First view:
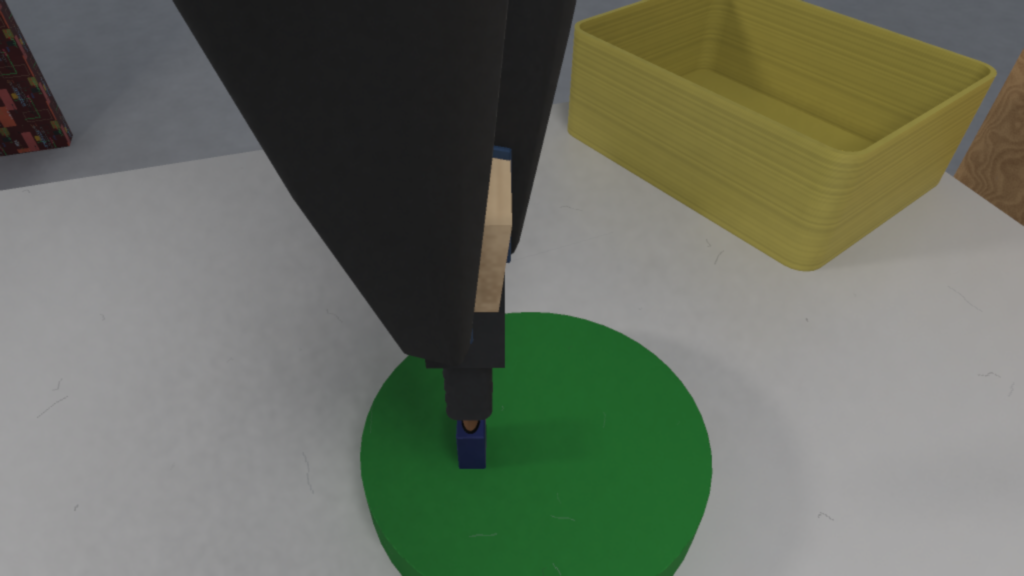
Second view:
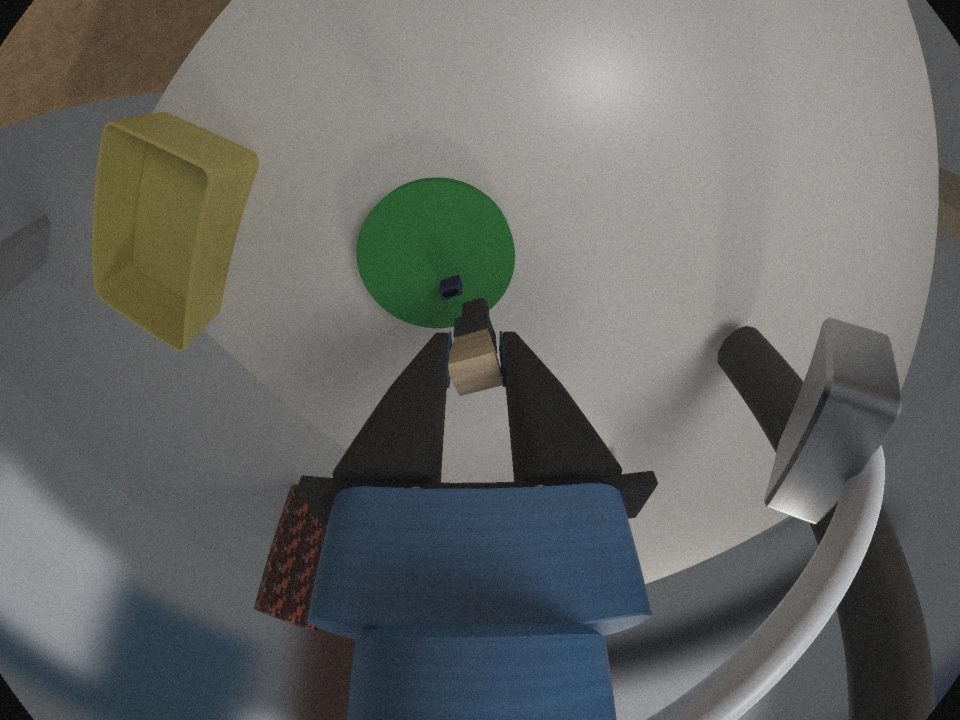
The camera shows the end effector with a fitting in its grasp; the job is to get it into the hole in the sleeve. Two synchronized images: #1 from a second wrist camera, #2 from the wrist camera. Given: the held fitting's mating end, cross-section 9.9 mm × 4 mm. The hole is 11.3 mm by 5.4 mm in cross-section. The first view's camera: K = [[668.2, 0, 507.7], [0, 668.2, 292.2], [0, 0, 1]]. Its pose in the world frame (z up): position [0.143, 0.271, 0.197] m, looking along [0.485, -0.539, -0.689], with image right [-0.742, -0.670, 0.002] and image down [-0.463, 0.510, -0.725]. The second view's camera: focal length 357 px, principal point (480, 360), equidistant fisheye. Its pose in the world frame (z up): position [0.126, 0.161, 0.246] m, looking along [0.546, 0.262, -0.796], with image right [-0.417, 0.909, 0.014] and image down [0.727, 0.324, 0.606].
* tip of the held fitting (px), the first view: (470, 415)
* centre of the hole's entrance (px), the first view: (471, 417)
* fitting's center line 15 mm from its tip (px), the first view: (468, 376)
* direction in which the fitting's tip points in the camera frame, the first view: [-0.01, 0.73, 0.69]
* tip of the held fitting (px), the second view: (475, 301)
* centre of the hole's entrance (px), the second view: (450, 293)
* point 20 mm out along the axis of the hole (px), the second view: (448, 307)
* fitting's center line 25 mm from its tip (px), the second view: (475, 323)
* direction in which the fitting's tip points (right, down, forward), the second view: [-0.01, -0.60, 0.80]
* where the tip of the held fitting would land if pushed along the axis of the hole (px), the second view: (475, 283)
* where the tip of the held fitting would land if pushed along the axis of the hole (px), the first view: (474, 471)
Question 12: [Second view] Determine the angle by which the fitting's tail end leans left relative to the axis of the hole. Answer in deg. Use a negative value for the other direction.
0
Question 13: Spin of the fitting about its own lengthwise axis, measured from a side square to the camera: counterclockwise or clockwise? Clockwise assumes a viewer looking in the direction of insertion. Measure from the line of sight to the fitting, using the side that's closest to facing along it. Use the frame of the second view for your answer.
counterclockwise
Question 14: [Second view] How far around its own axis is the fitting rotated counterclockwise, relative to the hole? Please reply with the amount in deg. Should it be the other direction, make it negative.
0
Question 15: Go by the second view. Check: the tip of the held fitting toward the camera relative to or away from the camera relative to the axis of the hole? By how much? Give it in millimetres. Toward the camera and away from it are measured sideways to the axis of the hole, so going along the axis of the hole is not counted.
toward, 8.4 mm
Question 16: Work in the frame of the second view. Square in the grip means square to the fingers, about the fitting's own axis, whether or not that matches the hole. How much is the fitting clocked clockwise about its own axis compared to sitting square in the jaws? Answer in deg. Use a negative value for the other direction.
-18
